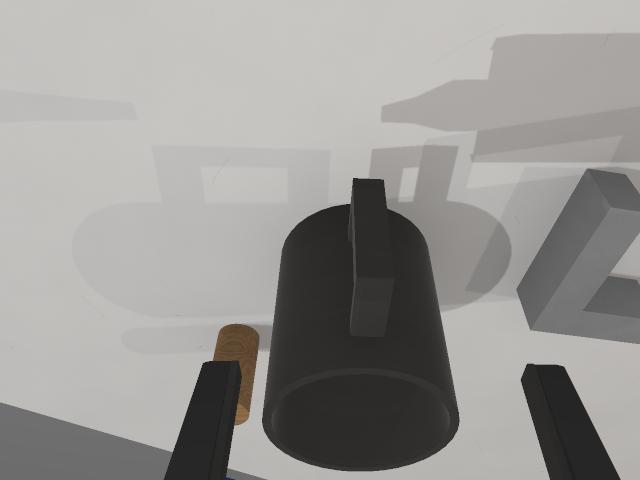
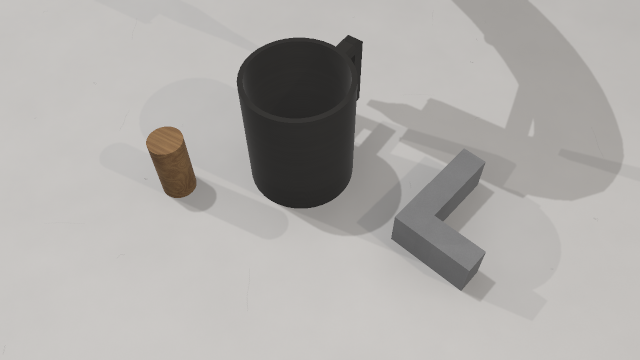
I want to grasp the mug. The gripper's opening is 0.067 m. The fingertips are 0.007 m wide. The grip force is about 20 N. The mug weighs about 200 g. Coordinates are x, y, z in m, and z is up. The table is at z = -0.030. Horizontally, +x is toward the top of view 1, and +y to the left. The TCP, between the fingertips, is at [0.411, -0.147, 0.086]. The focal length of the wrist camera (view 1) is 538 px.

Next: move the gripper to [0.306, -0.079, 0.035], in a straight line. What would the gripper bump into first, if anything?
The mug

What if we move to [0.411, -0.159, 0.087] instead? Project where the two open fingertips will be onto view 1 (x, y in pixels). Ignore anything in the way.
[289, 370] and [573, 373]

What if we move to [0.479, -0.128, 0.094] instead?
[55, 134] and [516, 133]

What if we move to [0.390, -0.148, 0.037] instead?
[269, 283] and [471, 284]

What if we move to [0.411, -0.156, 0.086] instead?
[277, 368] and [560, 371]
